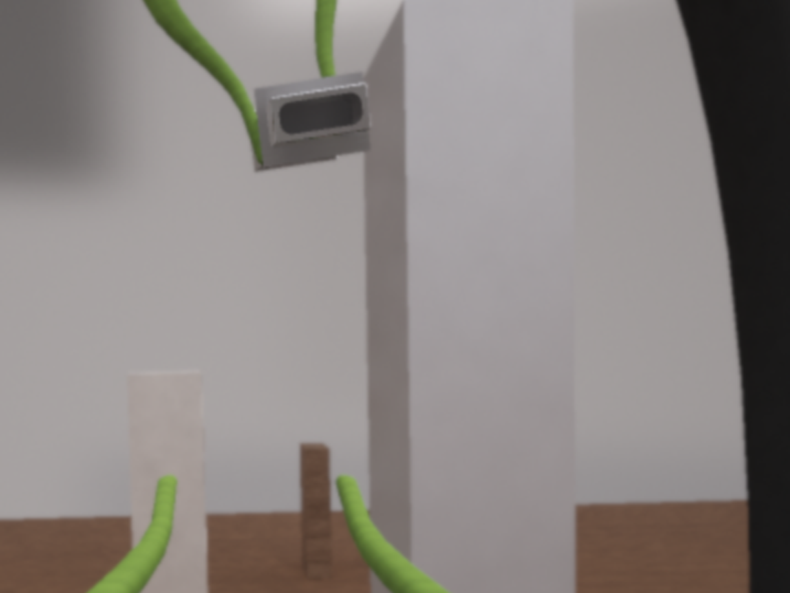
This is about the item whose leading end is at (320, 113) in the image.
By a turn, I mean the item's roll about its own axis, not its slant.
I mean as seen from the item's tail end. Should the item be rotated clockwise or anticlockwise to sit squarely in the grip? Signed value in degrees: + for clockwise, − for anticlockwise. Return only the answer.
10
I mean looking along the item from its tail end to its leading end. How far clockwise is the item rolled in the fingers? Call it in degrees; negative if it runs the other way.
-10
